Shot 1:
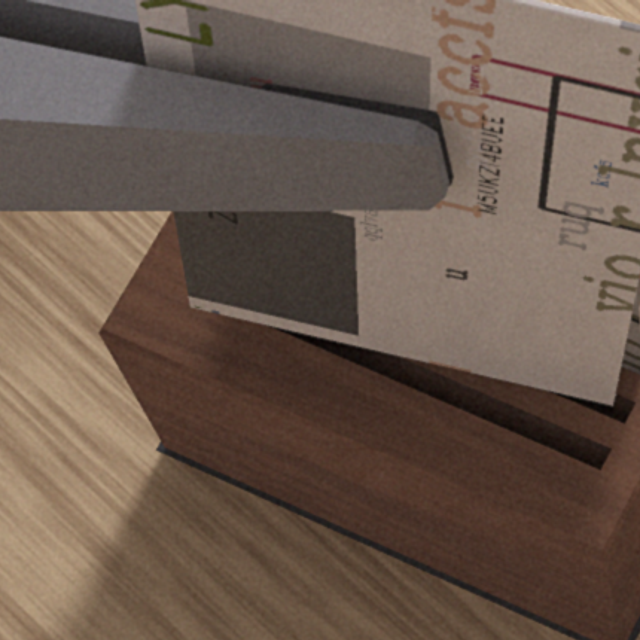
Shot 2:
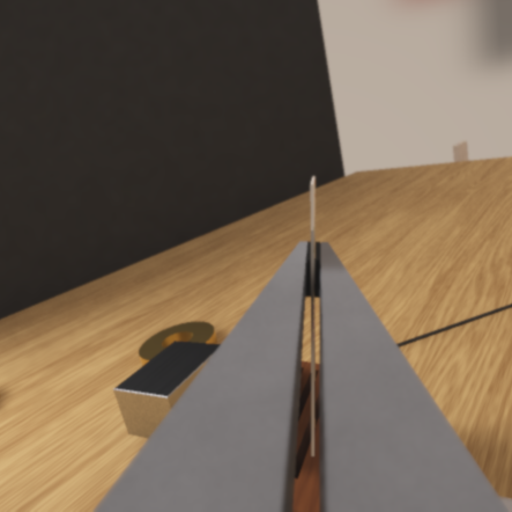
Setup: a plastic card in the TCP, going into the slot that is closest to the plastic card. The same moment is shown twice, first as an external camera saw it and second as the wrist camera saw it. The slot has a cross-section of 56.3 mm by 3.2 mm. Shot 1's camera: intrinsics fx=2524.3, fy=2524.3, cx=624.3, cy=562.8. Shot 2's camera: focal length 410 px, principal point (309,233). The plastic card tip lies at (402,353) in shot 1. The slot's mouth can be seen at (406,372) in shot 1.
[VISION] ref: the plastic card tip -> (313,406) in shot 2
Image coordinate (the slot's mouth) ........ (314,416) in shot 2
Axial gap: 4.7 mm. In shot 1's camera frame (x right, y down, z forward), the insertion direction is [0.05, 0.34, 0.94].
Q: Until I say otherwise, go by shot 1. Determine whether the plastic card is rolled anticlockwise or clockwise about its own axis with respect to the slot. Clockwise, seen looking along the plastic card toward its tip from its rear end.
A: anticlockwise

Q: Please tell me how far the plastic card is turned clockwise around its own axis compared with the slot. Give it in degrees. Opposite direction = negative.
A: -14

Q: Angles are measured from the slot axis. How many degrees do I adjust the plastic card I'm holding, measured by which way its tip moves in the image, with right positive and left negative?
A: 7°

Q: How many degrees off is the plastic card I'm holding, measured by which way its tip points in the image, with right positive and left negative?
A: -7°

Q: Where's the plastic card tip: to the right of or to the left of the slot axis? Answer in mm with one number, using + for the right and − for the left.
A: 0

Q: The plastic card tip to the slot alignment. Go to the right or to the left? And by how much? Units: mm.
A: 0 mm

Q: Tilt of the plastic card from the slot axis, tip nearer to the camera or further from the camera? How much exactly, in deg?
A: further, 3 degrees

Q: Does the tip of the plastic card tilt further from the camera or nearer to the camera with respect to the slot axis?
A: further

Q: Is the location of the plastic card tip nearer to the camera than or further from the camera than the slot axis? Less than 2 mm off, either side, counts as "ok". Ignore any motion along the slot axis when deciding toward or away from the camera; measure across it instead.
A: ok

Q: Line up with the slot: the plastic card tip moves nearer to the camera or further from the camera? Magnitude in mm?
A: 0 mm
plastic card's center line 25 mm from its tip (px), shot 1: (403,264)
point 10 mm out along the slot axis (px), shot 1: (396,339)
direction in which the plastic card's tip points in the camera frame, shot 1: [-0.08, 0.33, 0.94]
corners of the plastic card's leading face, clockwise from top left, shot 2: (313,372), (315,372), (314,454), (311,454)
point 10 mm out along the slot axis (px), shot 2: (315,394)
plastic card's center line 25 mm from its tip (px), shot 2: (313,345)
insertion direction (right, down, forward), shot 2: [-0.02, 0.95, 0.31]
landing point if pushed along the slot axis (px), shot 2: (313,416)
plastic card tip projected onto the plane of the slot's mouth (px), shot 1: (407,369)

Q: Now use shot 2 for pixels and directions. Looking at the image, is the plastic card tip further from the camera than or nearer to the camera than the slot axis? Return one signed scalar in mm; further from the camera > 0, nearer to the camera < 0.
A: 0
